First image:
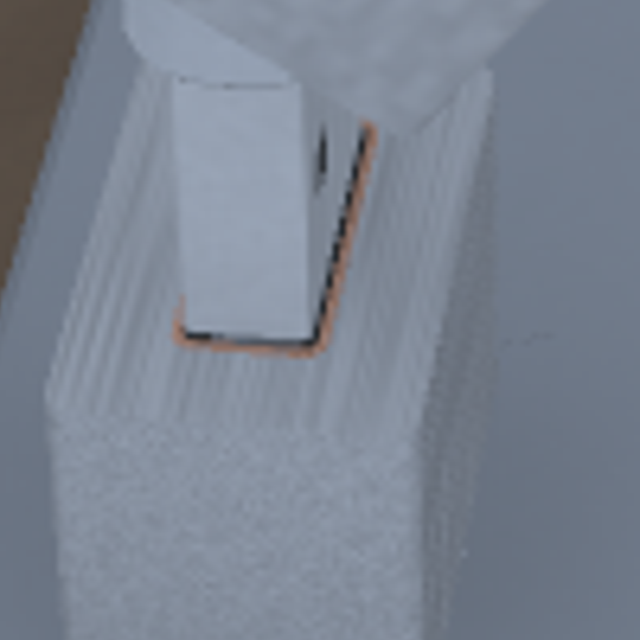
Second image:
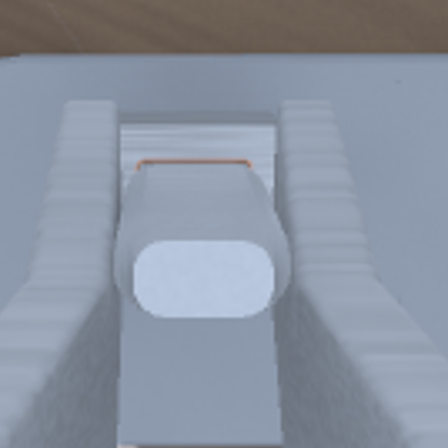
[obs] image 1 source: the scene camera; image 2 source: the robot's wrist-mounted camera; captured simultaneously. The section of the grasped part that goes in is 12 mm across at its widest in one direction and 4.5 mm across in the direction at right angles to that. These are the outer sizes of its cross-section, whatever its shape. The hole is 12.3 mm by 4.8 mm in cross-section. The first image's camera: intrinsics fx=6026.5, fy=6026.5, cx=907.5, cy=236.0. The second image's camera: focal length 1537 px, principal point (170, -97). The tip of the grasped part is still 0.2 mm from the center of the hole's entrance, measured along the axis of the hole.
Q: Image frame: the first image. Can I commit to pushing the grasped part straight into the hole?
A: Yes. It's lined up and straight, so push it straight in.
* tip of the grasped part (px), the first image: (275, 228)
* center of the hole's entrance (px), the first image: (277, 231)
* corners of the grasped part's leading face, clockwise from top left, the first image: (240, 115), (364, 125), (311, 346), (182, 335)
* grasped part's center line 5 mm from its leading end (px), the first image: (270, 119)
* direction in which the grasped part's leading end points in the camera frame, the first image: [-0.04, 0.76, 0.65]
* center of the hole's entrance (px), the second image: (194, 184)
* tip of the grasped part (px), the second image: (194, 183)
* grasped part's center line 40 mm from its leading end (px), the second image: (201, 255)
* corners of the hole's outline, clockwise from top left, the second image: (139, 162), (249, 162), (249, 205), (139, 205)
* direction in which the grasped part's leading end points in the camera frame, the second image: [0.00, 0.03, 1.00]
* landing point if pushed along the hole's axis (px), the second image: (193, 183)
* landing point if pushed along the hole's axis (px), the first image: (275, 232)
